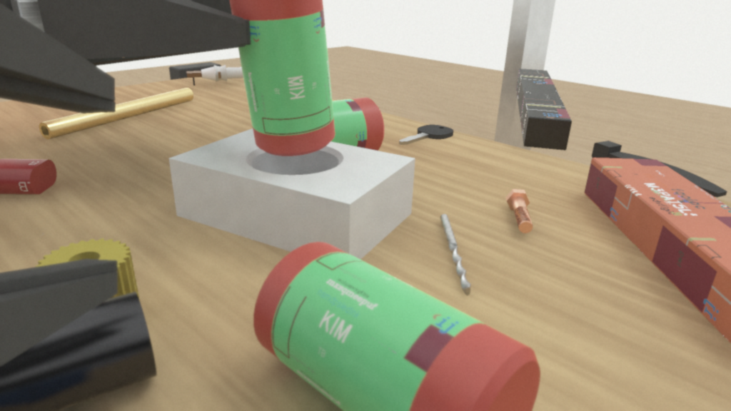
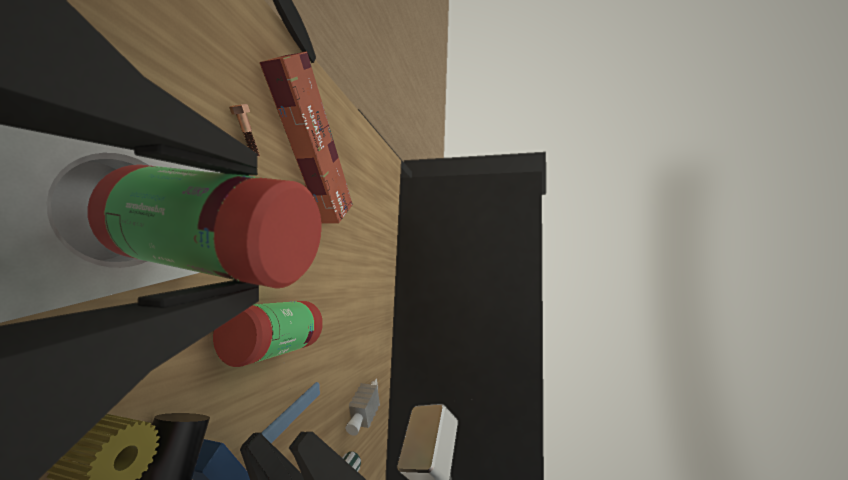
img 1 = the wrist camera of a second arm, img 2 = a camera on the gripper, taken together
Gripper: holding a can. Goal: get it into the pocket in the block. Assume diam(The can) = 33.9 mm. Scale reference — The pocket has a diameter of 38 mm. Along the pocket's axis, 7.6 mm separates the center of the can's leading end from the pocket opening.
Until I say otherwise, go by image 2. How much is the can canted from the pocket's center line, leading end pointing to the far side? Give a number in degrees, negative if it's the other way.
1.2
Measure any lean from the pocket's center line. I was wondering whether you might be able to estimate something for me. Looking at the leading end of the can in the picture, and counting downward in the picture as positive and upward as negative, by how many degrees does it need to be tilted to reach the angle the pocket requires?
+7.6°
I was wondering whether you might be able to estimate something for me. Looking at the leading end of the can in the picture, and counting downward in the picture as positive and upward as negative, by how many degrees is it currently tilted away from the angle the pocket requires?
-7.6°
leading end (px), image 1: (296, 141)
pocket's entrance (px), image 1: (295, 157)
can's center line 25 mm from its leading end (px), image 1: (288, 83)
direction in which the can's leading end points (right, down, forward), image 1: [0.05, 0.86, 0.51]
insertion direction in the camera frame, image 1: [-0.03, 0.91, 0.42]
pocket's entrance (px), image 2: (123, 211)
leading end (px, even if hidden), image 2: (141, 211)
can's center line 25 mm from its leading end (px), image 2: (193, 219)
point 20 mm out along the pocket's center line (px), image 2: (164, 210)
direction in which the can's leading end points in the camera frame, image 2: [-0.95, -0.14, 0.27]
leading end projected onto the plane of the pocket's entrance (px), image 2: (126, 211)
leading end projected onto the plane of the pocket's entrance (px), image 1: (296, 158)
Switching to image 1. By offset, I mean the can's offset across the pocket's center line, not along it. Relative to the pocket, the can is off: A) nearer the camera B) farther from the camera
A
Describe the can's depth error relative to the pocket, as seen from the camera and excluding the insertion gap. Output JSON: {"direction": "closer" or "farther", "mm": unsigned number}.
{"direction": "closer", "mm": 1}
